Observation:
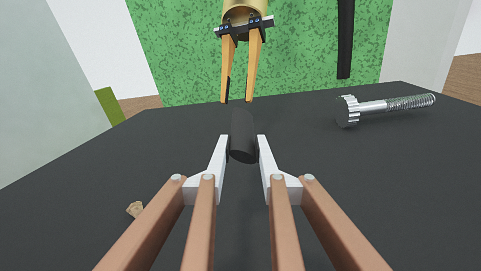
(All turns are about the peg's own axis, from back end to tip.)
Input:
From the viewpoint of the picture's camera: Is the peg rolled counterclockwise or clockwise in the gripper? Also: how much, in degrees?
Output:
clockwise, 30.2 deg
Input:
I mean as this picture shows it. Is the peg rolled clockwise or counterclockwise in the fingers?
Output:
clockwise
